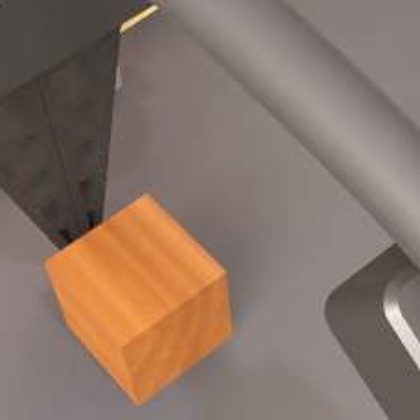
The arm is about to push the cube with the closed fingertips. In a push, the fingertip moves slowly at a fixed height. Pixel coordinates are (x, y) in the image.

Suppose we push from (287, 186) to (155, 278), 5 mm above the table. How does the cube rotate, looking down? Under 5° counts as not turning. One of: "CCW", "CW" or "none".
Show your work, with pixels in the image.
In the image, it goes mostly left.
The center of mass is at (142, 300). Projected to the push's height, it's at (147, 322).
The push's line passes above the center of mass.
Pushing left, above the center of mass, turns it counterclockwise.
Answer: CCW
